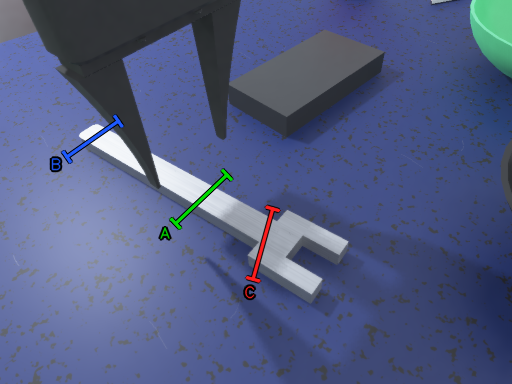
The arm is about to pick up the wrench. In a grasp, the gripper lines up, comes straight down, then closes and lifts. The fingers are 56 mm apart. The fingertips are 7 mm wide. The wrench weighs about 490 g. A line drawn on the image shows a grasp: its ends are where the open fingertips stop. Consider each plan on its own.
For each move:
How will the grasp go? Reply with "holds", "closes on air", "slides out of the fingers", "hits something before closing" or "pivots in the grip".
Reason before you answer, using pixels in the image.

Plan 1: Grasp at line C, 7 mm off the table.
Open fingertips: [253, 279] and [272, 208]
Way in: clear.
The fingers overlap it by 5 mm from their tips.
Width at the pads: 37 mm
Once gripped, the pads press on it about 20° from head-on.
Weight: about 490 g
Center of mass: [198, 196], 63 mm horizontally from the middle of where it's gripped
That's more twist than the pads can resist.
Answer: pivots in the grip

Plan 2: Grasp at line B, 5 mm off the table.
Open fingertips: [66, 156] and [118, 121]
Way in: clear.
The fingers overlap it by 7 mm from their tips.
Width at the pads: 19 mm
Once gripped, the pads press on it head-on.
Weight: about 490 g
Center of mass: [198, 196], 124 mm horizontally from the middle of where it's gripped
That's more twist than the pads can resist.
Answer: pivots in the grip
